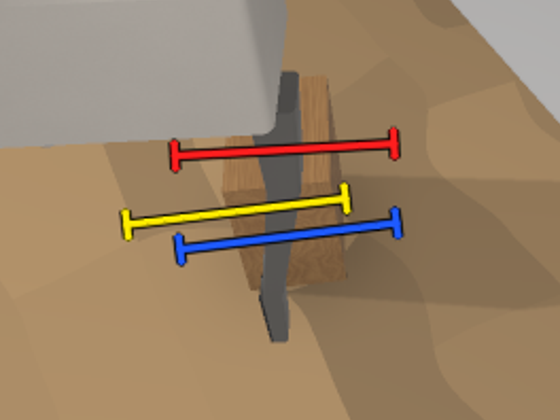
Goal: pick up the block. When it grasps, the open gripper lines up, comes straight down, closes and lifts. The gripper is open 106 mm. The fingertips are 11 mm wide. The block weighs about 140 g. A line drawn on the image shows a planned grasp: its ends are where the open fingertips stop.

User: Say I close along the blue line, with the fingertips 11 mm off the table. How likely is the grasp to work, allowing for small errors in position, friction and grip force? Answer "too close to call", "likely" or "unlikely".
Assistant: likely
